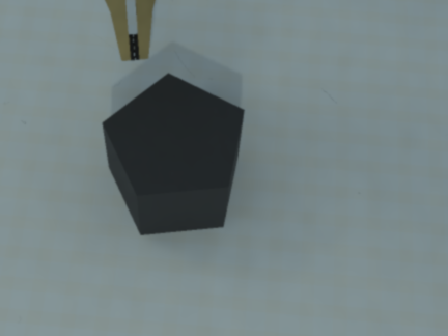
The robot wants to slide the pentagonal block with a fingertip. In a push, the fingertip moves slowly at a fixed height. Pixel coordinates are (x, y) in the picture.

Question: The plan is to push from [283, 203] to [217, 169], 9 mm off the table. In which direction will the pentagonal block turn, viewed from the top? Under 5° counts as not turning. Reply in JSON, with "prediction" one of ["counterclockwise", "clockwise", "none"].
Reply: {"prediction": "counterclockwise"}
